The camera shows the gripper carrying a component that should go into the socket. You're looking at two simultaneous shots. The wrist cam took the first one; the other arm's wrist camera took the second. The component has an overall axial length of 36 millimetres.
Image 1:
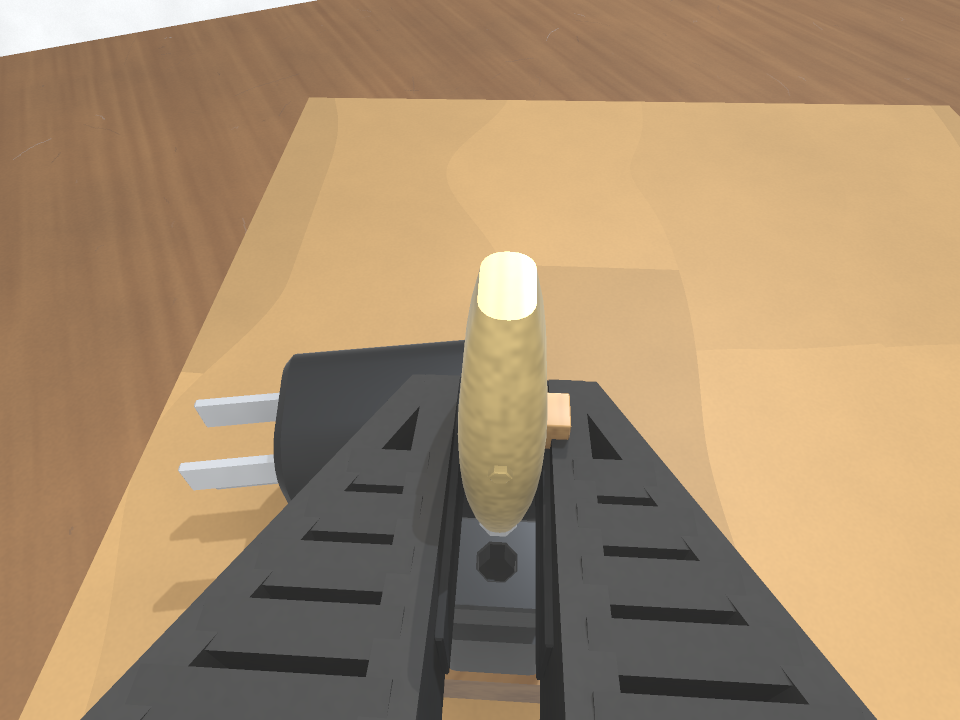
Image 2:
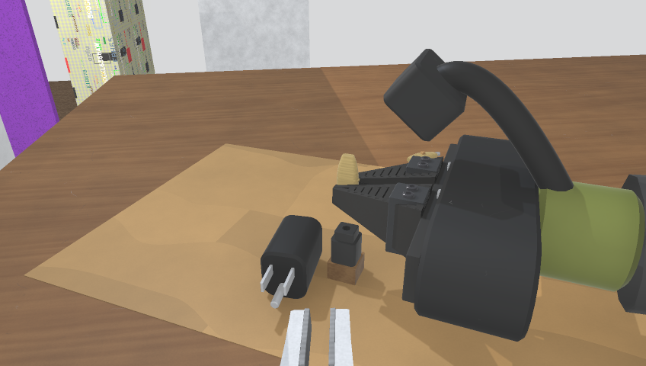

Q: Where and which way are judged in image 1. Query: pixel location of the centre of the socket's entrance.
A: (496, 561)
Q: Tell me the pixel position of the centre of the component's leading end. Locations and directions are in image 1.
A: (498, 522)
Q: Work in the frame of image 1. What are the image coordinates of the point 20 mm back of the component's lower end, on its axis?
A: (502, 421)
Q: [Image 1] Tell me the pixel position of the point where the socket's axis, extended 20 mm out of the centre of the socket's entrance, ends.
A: (499, 484)
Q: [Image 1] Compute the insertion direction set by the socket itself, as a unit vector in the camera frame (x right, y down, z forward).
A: [0.01, 0.65, 0.76]
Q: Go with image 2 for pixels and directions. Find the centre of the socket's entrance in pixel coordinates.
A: (346, 228)
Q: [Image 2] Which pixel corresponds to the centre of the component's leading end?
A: (347, 211)
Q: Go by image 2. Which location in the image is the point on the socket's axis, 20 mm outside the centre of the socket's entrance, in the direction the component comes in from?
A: (347, 198)
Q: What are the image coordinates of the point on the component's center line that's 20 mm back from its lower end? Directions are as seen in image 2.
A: (347, 181)
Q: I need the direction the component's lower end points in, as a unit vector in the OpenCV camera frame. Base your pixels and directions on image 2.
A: [0.01, 0.89, 0.45]
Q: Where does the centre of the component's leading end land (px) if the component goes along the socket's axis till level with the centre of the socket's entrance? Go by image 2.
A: (346, 228)
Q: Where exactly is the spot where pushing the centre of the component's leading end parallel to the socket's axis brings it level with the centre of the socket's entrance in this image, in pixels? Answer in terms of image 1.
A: (496, 561)
